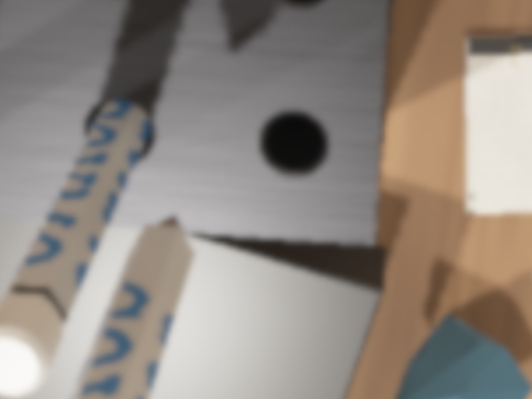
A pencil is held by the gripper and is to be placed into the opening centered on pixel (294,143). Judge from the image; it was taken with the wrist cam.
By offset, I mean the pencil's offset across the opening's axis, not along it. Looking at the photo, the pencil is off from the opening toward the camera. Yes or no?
No
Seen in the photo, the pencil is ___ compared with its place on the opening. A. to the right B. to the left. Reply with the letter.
B
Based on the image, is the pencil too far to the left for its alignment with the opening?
Yes
